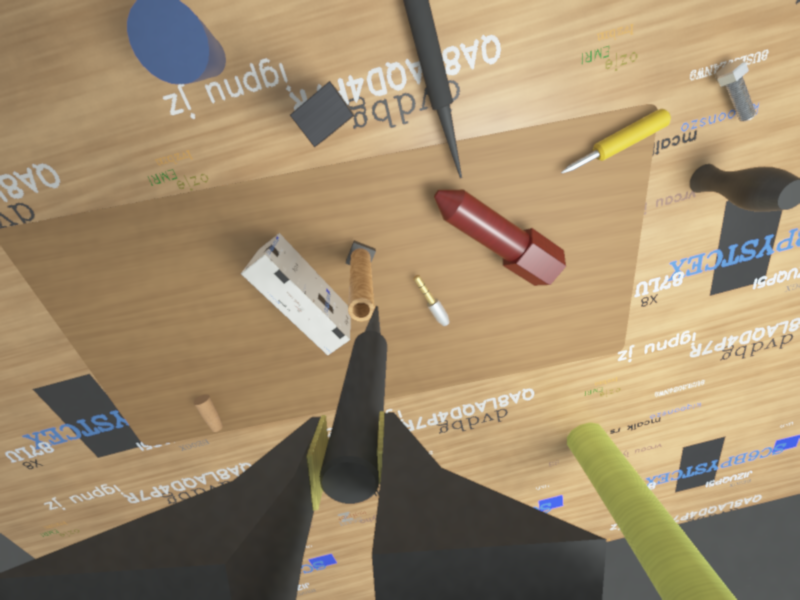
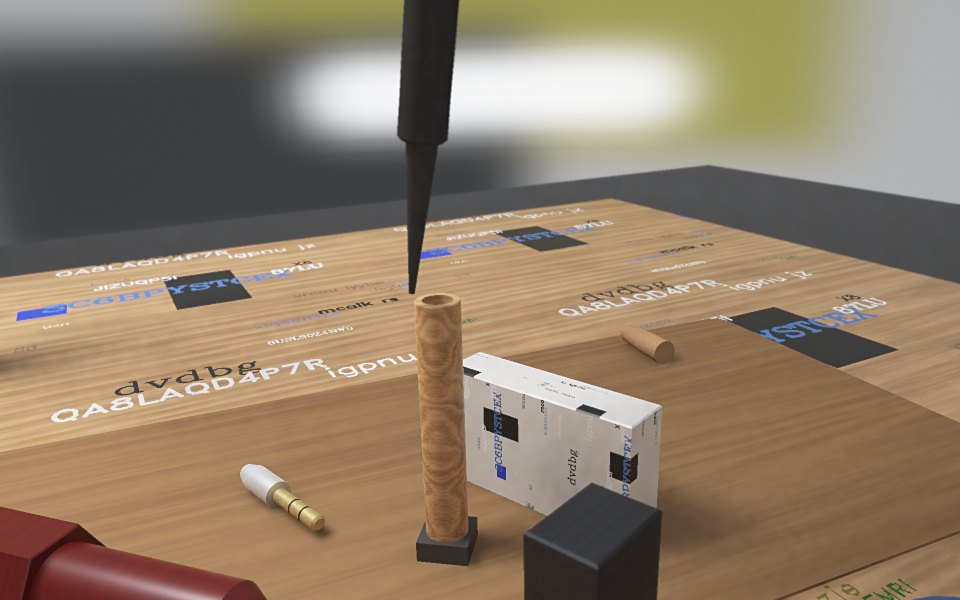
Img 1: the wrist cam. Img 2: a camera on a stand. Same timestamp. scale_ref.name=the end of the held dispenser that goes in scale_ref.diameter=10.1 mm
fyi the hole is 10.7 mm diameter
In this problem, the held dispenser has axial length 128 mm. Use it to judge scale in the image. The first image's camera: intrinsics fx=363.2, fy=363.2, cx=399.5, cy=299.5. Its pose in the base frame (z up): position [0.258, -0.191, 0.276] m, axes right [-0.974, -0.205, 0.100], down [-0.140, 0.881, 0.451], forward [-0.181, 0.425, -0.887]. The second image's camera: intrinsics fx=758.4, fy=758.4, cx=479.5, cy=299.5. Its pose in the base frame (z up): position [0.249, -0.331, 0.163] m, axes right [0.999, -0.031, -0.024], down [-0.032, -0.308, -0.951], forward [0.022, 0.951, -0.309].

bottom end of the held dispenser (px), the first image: (376, 307)
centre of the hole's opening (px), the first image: (361, 310)
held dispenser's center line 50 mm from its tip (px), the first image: (370, 345)
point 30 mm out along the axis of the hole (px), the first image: (361, 337)
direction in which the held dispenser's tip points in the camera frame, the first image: [-0.01, -0.32, 0.95]
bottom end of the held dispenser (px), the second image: (411, 293)
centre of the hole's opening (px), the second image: (437, 299)
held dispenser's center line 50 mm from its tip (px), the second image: (422, 141)
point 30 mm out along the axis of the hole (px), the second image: (433, 211)
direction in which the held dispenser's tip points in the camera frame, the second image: [-0.10, 0.90, 0.42]
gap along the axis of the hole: 4.4 mm
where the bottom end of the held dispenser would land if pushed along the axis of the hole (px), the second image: (412, 305)
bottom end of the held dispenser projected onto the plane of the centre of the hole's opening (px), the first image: (376, 303)
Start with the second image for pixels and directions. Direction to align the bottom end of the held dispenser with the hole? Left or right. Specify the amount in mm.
right, 8.4 mm
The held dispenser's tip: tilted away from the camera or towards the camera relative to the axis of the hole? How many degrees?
away, 7 degrees
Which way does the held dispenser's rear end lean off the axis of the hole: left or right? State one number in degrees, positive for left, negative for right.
-6
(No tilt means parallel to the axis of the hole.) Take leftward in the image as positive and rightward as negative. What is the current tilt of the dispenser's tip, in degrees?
6°
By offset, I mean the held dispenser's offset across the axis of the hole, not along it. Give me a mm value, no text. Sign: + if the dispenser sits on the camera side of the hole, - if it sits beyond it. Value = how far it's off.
5.2
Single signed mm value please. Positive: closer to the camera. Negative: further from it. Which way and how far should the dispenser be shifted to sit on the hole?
-5.2
